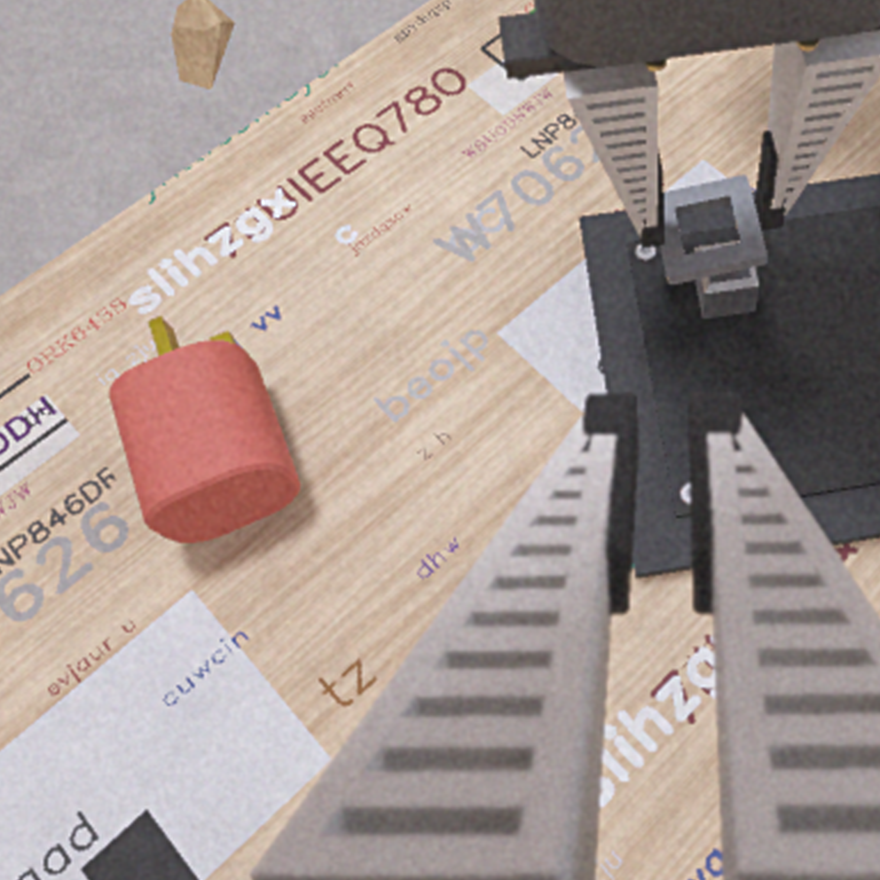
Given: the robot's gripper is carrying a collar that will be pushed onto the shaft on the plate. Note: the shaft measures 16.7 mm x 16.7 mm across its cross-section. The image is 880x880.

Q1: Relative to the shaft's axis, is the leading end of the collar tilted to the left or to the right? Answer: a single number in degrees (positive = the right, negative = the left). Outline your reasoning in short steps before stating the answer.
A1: Leading end at [708, 233]
10 mm back along its center line: [705, 214]
If it were straight, that would be at [710, 214]
The difference has a component of 4.2 px to the left
At about 3.39 px/mm, that's 4.2 / 3.39 = 1.2 mm
Its top leans asin(1.2 / 10) = 7° that way, so its leading end points to the right
So: 7

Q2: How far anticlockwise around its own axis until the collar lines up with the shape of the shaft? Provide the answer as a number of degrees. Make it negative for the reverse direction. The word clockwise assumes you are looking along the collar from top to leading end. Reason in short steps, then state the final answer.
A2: Across its leading end, its midline runs from [660, 244] to [757, 222]
Matched to the shaft, that would run from [660, 244] to [757, 222]
So it's rolled about 0°
So: 0

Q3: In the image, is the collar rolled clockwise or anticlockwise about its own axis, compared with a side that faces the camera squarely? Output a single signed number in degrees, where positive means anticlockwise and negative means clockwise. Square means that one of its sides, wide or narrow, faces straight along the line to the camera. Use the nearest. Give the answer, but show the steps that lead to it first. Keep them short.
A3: Across its leading end, its midline runs from [660, 244] to [757, 222]
Square to the camera, that would run from [660, 242] to [758, 224]
So it's rolled about 3° anticlockwise
So: 3

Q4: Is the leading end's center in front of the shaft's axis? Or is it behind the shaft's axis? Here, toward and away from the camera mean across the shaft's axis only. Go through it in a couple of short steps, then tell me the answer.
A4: Leading end at [708, 233], shaft at [726, 262]
Gap along the axis ≈ 2.1 mm
Pushed straight on, it lands at [708, 237]
Its miss has a component of 24.1 px away from the viewer
Scale that way ≈ 2.77 px/mm
Offset = 24.1 / 2.77 = 8.7 mm
So: Behind

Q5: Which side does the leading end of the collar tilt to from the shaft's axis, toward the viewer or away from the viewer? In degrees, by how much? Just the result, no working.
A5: 1 deg away

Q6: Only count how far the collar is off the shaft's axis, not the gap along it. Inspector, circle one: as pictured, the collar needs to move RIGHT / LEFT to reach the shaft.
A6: Right

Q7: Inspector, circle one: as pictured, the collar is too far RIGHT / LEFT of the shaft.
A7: Left
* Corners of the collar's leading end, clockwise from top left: [652, 204], [747, 183], [768, 264], [668, 286]
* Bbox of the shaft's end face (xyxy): [702, 242, 751, 283]
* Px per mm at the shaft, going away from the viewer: 2.8
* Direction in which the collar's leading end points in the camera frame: [0.13, 0.40, 0.91]
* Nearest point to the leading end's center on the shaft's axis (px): [727, 259]
